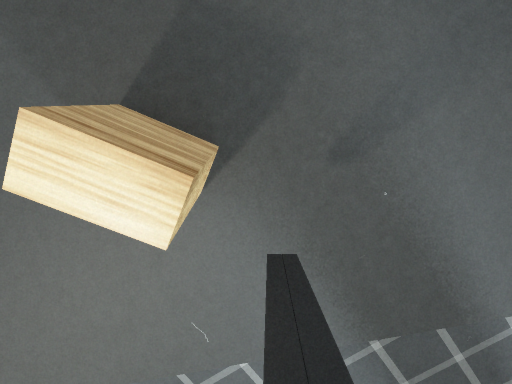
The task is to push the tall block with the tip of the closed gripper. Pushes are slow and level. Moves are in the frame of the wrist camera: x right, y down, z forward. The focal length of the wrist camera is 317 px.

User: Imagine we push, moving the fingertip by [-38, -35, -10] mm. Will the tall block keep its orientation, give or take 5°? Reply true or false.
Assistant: false

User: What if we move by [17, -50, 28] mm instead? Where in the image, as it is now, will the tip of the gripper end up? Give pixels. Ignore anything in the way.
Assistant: [310, 145]
